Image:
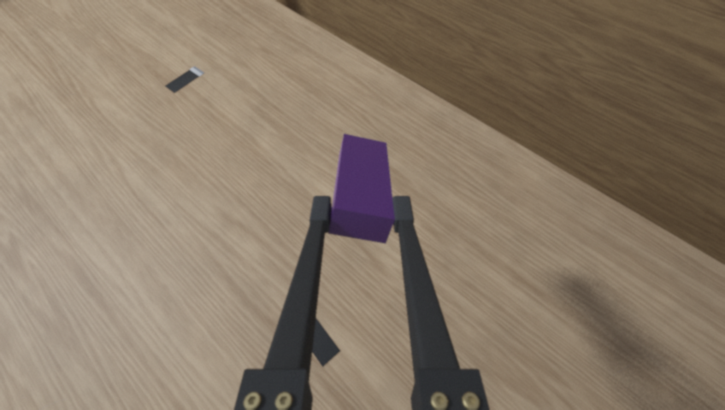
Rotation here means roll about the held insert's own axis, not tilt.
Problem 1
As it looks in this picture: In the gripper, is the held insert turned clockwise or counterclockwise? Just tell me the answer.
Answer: Clockwise
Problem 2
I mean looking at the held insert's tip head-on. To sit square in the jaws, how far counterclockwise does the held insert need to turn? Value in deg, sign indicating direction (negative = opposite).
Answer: -12.7
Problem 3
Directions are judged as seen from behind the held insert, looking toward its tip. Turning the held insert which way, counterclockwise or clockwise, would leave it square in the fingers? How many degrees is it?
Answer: 12.7° counterclockwise
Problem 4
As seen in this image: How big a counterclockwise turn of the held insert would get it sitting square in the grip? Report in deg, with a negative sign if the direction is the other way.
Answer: 12.7
